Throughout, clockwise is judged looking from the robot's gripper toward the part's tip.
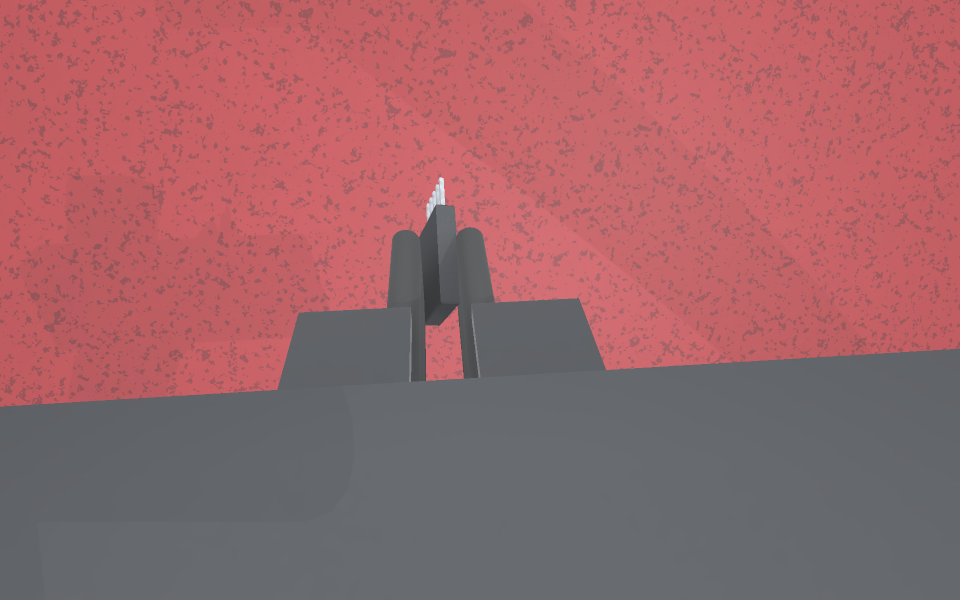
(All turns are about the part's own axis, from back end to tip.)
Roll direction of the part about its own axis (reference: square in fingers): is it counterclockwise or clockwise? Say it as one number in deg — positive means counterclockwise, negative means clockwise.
-15
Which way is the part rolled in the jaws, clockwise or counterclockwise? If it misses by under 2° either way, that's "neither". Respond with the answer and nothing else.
Clockwise
